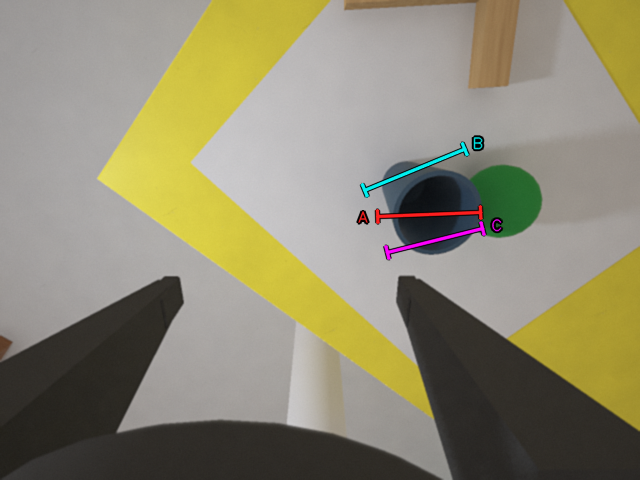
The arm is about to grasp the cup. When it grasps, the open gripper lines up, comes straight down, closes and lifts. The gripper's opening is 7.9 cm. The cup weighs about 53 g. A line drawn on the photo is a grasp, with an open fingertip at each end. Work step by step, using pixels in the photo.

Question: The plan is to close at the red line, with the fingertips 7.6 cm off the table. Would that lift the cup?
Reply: Open fingertips: (377, 216) and (480, 212)
Way in: clear.
The fingers overlap it by 2.3 cm from their tips.
Width at the pads: 5.9 cm
Once gripped, the pads press on it about 5° from head-on.
Weight: about 53 g
Center of mass: (417, 196), 0.7 cm horizontally from the middle of where it's gripped
The pads can hold that.
Answer: Yes.
